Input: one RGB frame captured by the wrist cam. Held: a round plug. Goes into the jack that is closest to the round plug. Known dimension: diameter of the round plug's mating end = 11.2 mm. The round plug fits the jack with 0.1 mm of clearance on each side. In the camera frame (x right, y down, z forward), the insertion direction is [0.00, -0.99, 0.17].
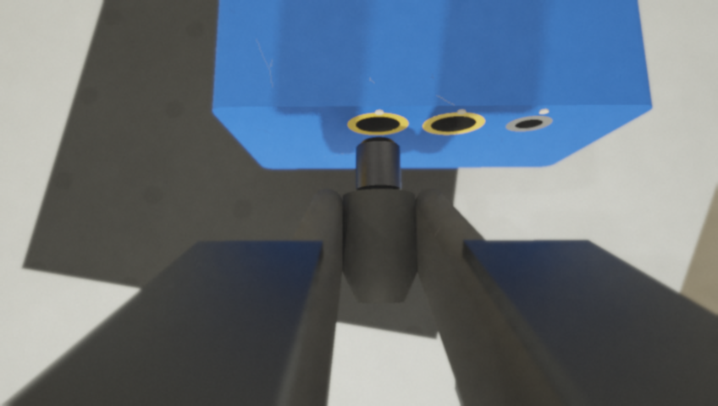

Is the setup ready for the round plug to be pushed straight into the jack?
Yes. It's lined up and straight, so slide it straight in.
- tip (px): (377, 141)
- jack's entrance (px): (377, 124)
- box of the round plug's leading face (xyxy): [362, 136, 393, 146]
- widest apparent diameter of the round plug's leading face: 31 px
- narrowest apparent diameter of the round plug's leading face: 10 px
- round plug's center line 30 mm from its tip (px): (379, 261)
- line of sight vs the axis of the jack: 69.1°
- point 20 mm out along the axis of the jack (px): (378, 202)
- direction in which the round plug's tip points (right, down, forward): [-0.01, -0.99, 0.17]
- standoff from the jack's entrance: 4.5 mm
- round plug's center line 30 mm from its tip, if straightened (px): (379, 261)
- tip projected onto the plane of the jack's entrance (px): (377, 124)
